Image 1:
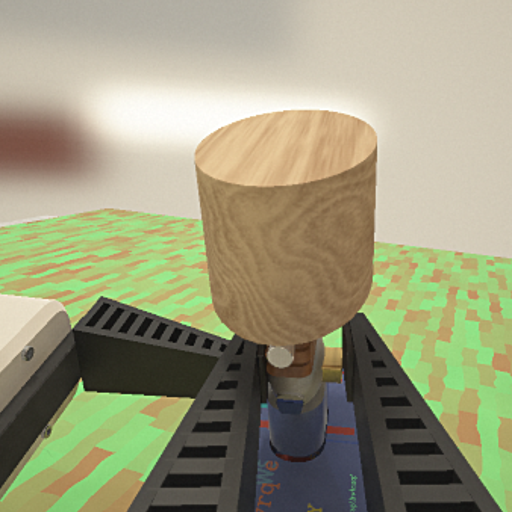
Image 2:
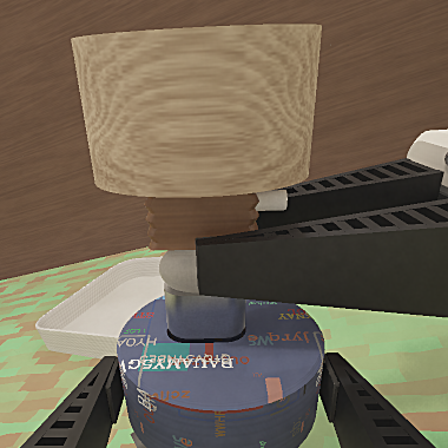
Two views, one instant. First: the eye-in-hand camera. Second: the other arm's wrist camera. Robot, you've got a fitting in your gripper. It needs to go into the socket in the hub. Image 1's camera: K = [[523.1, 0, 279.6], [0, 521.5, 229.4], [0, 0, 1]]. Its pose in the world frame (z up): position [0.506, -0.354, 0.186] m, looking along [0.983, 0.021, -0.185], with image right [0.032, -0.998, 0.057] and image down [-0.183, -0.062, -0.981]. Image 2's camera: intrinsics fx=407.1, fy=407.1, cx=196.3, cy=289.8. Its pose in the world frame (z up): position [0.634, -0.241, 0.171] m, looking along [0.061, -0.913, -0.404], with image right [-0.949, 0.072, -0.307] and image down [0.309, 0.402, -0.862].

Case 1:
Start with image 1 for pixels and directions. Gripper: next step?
It's lined up and straight, so guide it straight in.
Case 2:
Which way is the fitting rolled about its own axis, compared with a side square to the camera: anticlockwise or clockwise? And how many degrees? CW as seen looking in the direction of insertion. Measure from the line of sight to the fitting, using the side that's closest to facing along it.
clockwise, 9 deg
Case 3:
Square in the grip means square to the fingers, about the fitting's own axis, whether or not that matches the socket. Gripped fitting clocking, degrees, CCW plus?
-8°
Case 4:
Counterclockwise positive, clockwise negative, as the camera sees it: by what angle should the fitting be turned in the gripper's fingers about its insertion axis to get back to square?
8°
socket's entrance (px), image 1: [299, 424]
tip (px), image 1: [300, 421]
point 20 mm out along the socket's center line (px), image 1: [297, 369]
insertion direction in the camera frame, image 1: [0.05, 0.90, 0.43]
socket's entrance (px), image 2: [206, 328]
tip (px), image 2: [206, 325]
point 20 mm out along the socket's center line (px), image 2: [204, 275]
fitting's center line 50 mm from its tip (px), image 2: [200, 174]
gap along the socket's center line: 1 mm
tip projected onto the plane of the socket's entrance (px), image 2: [206, 328]
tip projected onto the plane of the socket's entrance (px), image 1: [300, 424]
